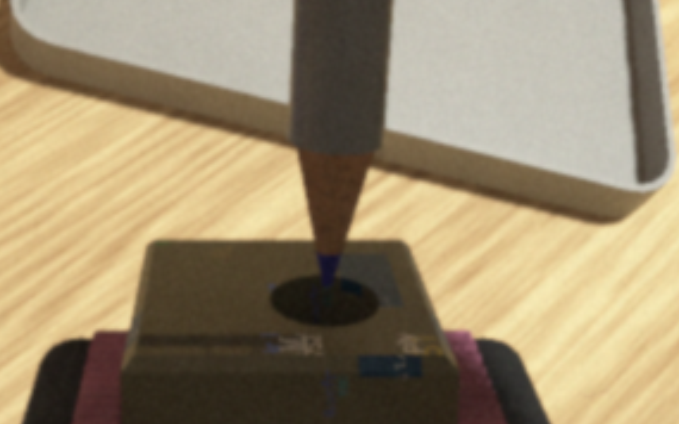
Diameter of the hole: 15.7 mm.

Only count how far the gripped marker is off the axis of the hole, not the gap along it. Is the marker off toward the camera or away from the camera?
away from the camera
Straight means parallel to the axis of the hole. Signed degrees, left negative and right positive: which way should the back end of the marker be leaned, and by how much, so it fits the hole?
-2°
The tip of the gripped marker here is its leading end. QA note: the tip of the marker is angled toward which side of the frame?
Left
